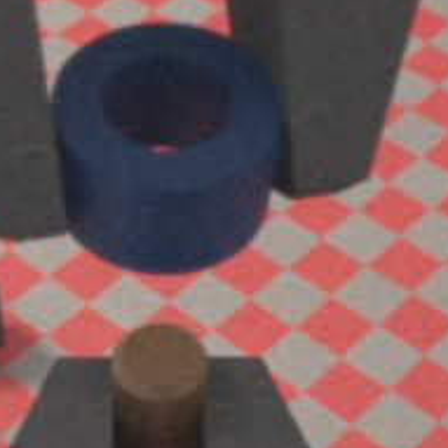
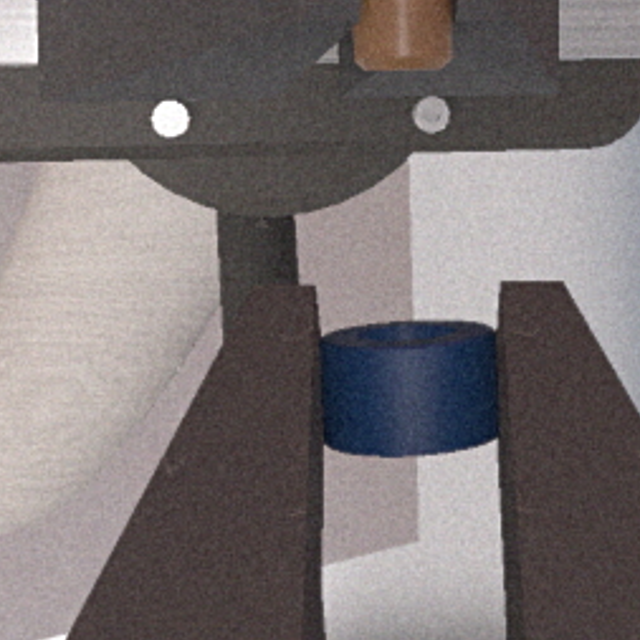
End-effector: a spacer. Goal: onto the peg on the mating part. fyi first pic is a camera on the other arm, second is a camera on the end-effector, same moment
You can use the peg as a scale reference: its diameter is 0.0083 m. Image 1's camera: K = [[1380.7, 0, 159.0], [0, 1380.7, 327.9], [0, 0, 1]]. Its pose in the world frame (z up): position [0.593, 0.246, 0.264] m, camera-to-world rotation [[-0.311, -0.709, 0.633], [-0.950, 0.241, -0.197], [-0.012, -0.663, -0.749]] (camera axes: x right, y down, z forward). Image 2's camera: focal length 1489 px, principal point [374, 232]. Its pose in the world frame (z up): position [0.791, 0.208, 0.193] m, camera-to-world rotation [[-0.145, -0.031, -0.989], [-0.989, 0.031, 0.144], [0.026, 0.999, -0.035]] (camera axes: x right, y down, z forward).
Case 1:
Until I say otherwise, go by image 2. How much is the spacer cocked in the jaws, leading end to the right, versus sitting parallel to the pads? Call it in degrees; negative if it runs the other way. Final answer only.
-2
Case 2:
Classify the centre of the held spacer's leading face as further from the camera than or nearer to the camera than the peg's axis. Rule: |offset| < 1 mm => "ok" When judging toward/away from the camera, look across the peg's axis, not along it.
further
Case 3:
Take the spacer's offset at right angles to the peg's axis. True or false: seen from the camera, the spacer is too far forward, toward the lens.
False
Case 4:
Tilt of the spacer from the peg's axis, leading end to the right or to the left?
left
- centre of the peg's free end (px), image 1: [159, 354]
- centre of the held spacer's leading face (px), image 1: [161, 193]
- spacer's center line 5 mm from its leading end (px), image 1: [164, 144]
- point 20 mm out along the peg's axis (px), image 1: [159, 202]
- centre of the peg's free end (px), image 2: [403, 69]
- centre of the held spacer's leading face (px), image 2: [406, 332]
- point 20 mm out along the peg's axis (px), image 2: [407, 304]
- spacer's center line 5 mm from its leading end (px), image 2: [409, 389]
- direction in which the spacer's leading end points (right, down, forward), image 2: [-0.06, -0.99, -0.08]
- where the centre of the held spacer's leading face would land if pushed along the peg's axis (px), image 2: [401, 70]
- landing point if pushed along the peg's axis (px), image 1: [161, 367]
